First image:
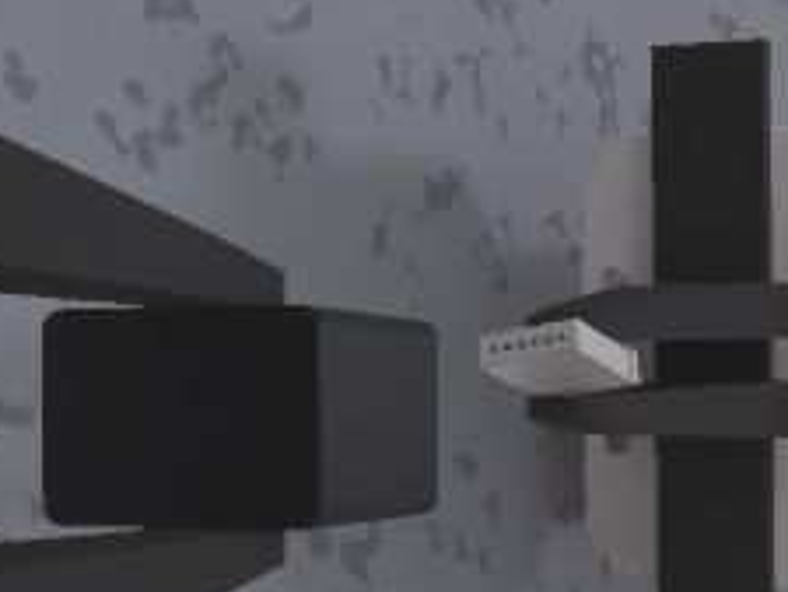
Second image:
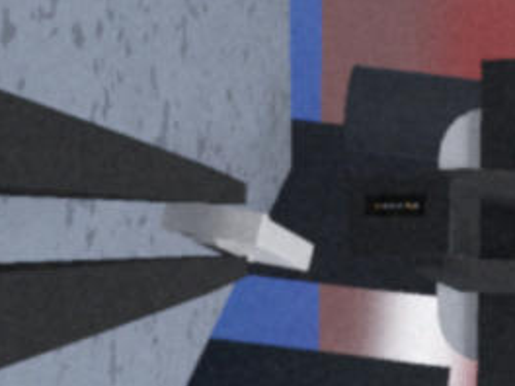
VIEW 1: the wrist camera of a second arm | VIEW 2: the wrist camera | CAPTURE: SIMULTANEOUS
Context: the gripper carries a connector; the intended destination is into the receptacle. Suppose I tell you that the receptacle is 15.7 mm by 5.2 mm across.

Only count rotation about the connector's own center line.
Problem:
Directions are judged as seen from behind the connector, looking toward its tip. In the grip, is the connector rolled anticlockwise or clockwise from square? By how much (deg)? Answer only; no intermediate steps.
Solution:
9° clockwise

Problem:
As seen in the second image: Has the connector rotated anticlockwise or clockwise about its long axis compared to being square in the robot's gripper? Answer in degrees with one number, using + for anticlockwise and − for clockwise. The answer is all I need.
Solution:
-9
